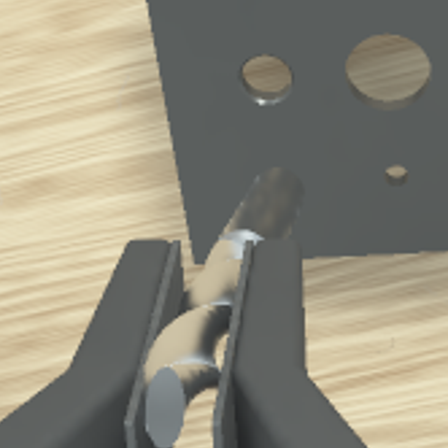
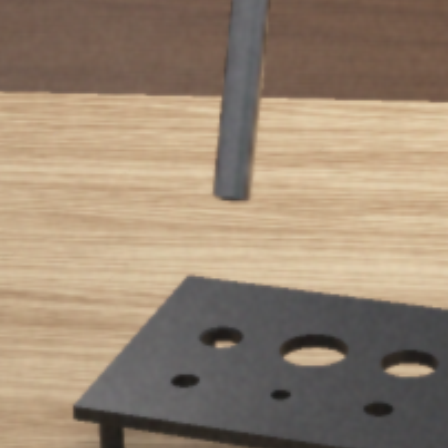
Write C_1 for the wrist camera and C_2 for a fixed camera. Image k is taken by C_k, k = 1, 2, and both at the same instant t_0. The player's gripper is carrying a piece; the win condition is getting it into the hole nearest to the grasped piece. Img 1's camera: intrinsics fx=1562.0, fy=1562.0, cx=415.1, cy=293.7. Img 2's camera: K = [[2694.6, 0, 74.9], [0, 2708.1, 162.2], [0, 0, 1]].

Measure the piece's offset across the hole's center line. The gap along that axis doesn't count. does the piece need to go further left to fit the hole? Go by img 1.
yes
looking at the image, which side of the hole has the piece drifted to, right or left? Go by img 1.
right
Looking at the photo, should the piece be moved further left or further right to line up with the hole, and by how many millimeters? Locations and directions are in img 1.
Further left, 4.4 mm
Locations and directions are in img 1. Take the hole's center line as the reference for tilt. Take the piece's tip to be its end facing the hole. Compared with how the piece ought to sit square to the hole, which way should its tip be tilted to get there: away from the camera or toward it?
Toward it
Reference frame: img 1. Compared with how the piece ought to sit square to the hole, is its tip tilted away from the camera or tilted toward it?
Away from the camera
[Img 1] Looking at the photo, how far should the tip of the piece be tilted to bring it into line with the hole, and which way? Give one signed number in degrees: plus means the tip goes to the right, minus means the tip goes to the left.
-4.8°
